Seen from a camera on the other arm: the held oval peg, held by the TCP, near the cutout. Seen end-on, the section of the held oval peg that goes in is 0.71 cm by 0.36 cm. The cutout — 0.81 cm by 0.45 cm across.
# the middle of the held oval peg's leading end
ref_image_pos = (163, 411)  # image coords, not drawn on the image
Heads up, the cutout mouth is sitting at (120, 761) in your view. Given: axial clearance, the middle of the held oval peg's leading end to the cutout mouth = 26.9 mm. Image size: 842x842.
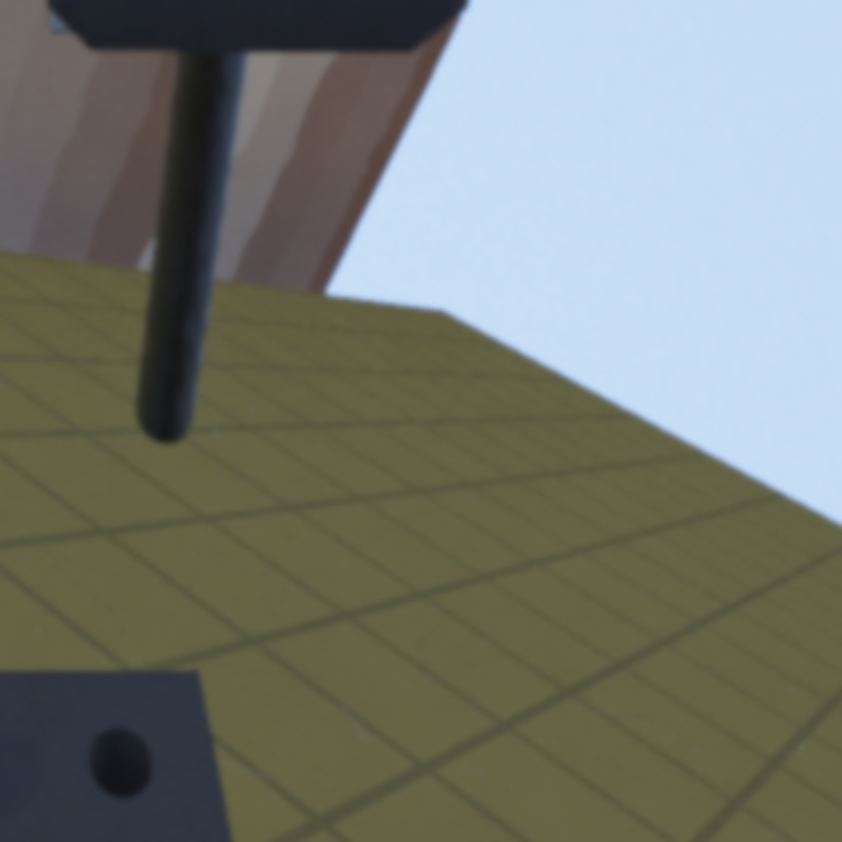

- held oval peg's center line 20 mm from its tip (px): (208, 82)
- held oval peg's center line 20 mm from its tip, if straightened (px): (181, 62)
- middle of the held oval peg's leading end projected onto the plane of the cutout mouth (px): (146, 762)
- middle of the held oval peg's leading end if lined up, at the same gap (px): (133, 410)
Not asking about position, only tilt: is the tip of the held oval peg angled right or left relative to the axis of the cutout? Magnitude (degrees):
left, 4.0°
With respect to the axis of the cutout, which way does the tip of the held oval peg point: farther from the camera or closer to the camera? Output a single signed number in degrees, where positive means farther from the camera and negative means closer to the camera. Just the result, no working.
10.0
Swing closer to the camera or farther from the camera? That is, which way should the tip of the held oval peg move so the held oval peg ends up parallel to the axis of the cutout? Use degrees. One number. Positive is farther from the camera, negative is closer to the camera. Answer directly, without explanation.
-10.0
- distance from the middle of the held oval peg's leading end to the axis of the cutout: 1.8 mm
